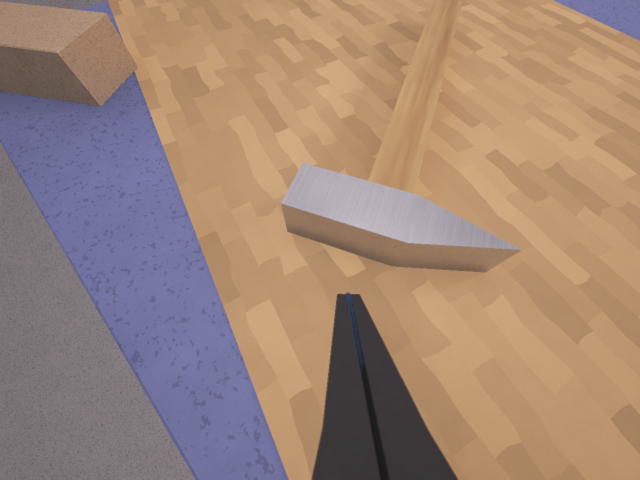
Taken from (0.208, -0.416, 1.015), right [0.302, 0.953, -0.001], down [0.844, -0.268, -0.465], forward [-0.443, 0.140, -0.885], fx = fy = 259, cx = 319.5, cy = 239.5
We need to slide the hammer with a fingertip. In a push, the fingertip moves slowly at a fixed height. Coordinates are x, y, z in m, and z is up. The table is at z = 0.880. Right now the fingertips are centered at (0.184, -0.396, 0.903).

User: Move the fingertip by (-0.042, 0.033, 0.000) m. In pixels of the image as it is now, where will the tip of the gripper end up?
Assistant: (378, 204)

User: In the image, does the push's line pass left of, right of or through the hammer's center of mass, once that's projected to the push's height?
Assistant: Through it

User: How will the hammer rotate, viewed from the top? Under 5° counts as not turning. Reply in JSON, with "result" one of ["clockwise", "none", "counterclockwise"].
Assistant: {"result": "none"}
